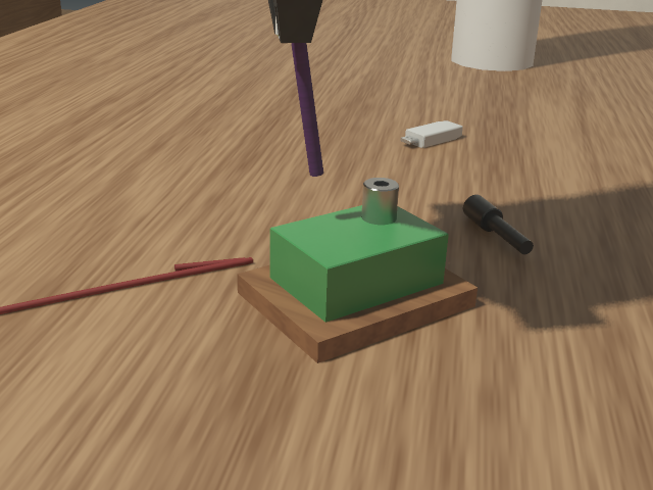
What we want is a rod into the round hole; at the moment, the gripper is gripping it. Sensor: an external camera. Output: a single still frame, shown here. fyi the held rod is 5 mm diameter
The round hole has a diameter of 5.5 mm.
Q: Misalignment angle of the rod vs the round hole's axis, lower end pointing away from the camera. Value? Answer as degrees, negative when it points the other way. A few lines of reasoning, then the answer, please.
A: If it were straight, the rod would be seen about 69° from end-on
It's seen about 68° from end-on
Its back end leans 69 - 68 = 1° towards the camera, so its lower end points away from the camera
So: 1

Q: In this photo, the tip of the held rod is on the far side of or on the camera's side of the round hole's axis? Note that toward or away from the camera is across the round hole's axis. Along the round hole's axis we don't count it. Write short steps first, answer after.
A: Lower end at (316, 173), round hole at (381, 183)
Gap along the axis ≈ 4.5 mm
Pushed straight in, it lands at (316, 185)
Its miss has a component of 5.2 px towards the camera
Scale that way ≈ 1.05 px/mm
Offset = 5.2 / 1.05 = 5.0 mm
So: Camera's side

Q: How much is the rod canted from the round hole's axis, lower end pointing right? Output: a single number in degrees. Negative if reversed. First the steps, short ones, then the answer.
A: Lower end at (316, 173)
30 mm back along its center line: (305, 89)
If it were straight, that would be at (319, 88)
The difference has a component of 13.6 px left
At about 3.03 px/mm, that's 13.6 / 3.03 = 4.5 mm
Its back end leans asin(4.5 / 30) = 9° that way, so its lower end points right
So: 9

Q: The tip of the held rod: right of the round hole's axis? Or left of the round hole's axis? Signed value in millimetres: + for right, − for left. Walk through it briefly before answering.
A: Lower end at (316, 173), round hole at (381, 183)
Gap along the axis ≈ 4.5 mm
Pushed straight in, it lands at (316, 185)
Its miss has a component of 64.6 px left
Scale that way ≈ 2.85 px/mm
Offset = 64.6 / 2.85 = 22.7 mm
So: -22.7

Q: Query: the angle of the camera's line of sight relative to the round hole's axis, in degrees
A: 69

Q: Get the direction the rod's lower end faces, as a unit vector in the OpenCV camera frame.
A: [0.12, 0.88, 0.46]
